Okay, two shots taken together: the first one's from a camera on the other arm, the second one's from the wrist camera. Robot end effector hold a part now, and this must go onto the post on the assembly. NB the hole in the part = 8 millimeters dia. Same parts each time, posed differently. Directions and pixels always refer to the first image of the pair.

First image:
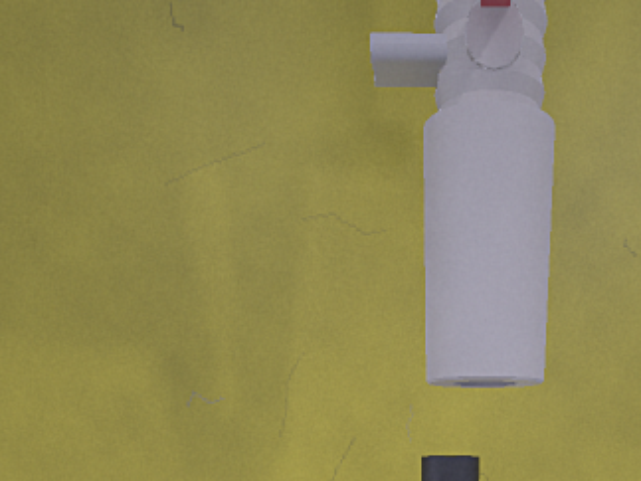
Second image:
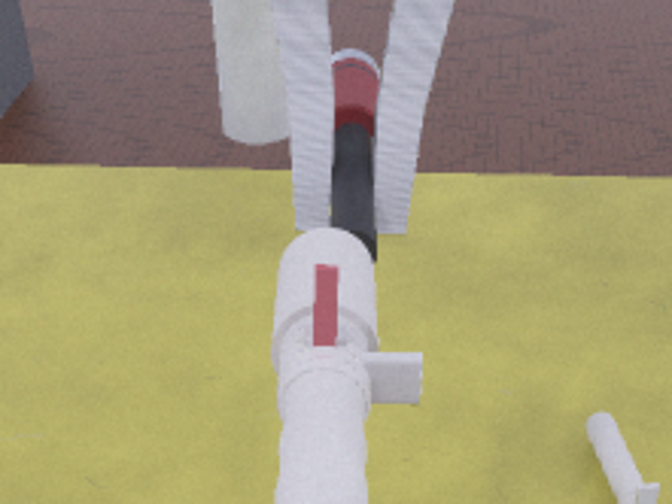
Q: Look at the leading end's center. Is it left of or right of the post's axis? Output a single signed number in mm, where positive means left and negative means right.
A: -4
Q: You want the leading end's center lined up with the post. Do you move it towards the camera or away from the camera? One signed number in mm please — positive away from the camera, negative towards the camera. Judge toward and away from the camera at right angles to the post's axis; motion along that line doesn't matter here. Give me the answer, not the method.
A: 0
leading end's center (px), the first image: (484, 383)
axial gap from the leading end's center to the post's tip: 8 mm

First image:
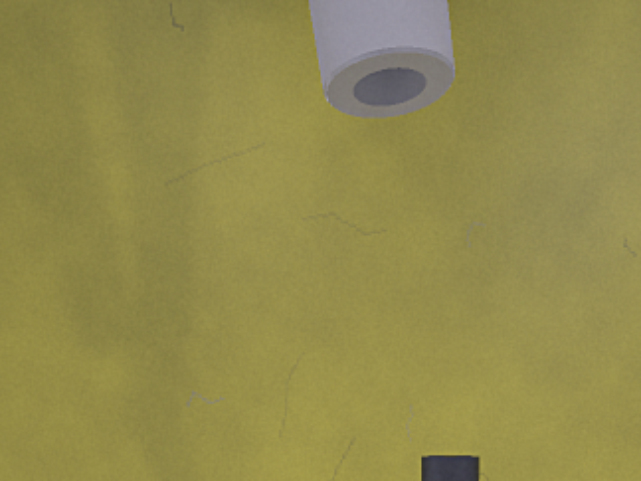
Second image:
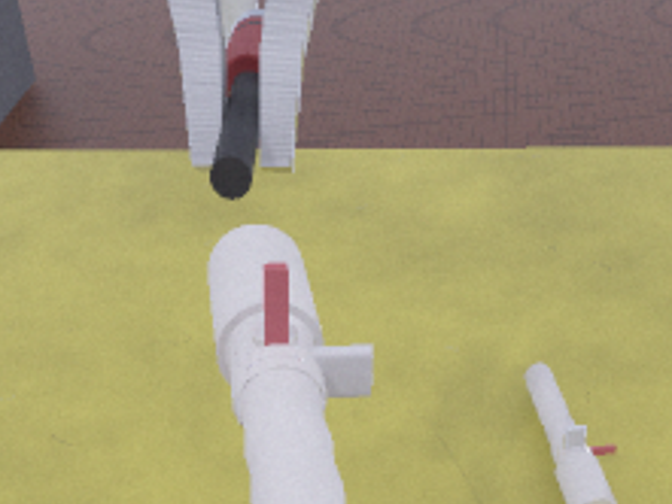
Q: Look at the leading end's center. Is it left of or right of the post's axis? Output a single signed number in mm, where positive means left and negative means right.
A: 6
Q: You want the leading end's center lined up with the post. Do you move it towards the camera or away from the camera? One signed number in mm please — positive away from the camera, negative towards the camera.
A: 0
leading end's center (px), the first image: (389, 87)
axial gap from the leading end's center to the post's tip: 37 mm

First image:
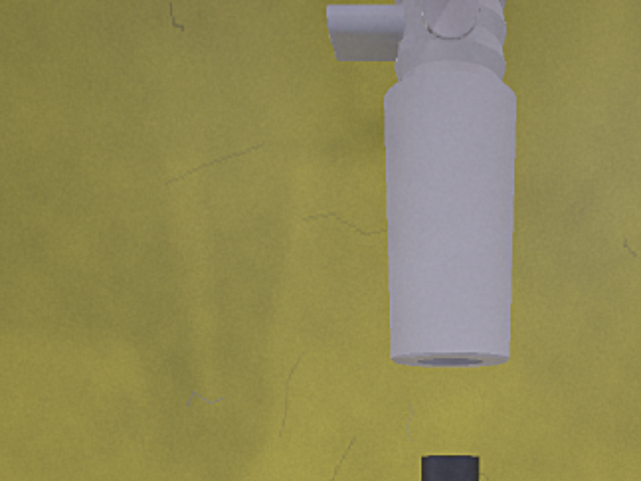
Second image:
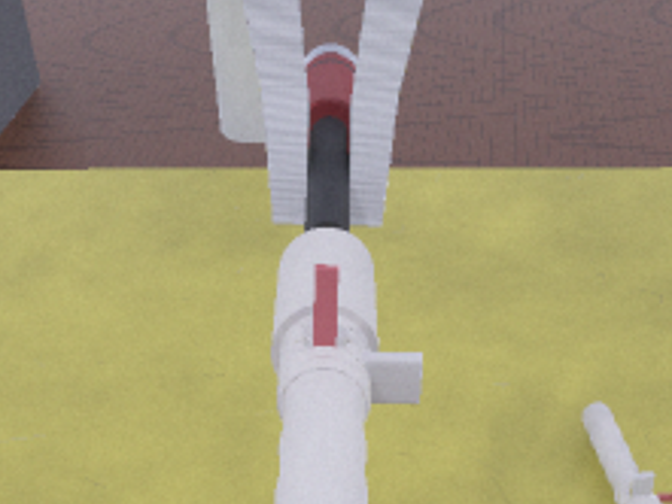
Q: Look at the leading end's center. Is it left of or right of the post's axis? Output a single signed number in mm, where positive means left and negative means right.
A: 0
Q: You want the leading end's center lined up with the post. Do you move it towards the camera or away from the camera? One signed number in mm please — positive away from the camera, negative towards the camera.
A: 0
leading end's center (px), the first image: (450, 361)
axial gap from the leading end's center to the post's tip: 11 mm

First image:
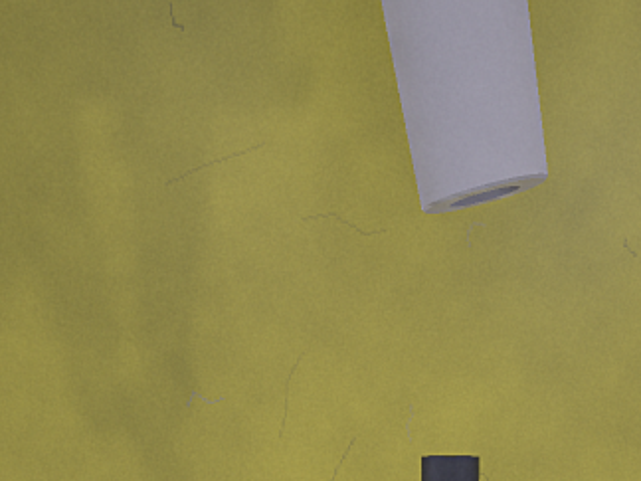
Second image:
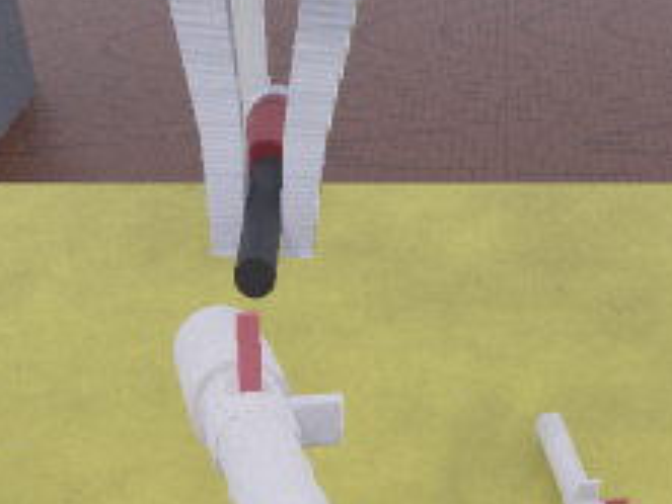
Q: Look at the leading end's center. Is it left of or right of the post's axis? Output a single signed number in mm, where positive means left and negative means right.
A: -4
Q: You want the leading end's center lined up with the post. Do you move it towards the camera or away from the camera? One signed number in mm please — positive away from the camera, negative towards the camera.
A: 0
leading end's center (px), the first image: (484, 196)
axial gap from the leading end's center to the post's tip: 27 mm
